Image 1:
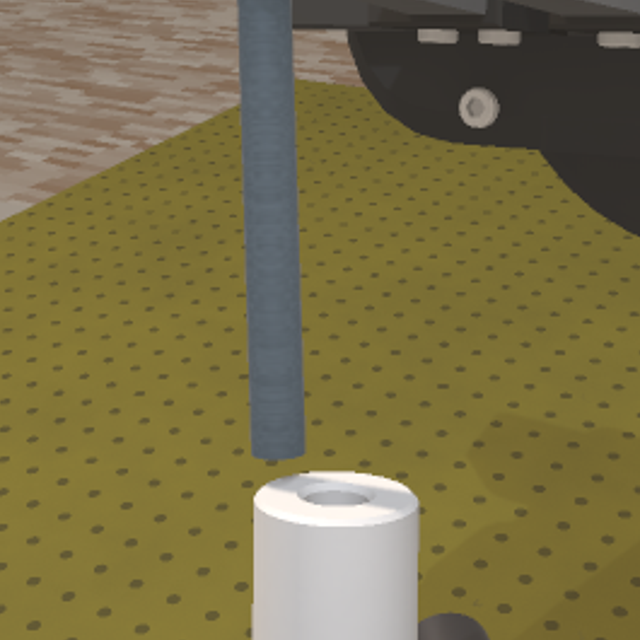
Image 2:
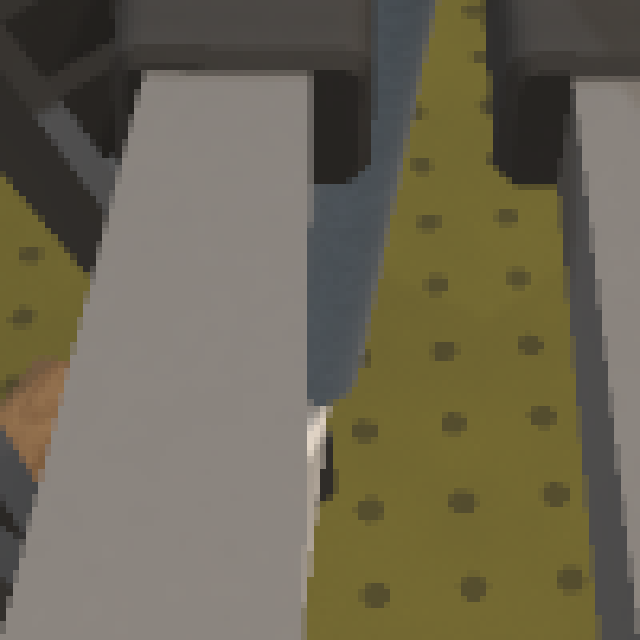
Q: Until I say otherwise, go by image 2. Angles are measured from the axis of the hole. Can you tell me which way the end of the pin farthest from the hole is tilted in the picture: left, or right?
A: Right
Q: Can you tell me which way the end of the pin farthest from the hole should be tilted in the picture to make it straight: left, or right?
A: Left
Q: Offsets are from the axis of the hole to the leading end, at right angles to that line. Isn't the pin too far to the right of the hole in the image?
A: Yes
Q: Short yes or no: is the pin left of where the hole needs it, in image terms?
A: No
